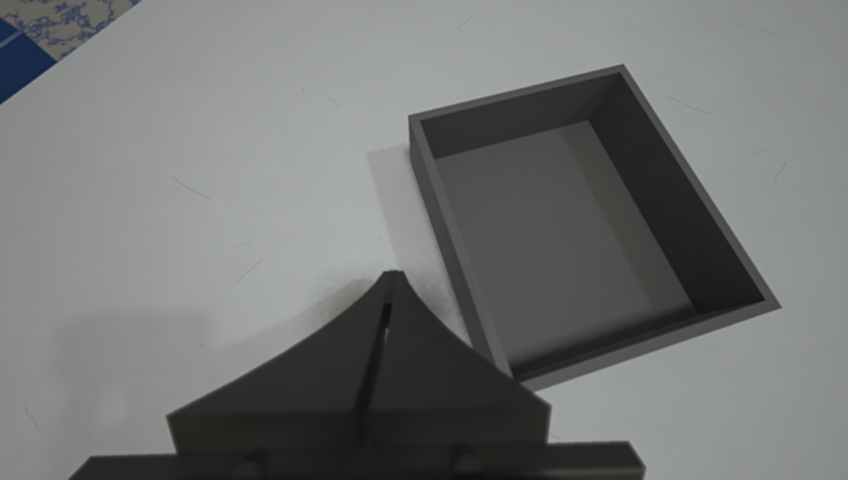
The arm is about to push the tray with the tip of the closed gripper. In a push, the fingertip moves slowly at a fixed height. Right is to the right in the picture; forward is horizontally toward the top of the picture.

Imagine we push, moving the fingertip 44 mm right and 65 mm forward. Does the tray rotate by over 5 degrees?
Yes.

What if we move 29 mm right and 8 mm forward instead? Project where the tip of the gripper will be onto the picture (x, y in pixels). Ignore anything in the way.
(464, 261)
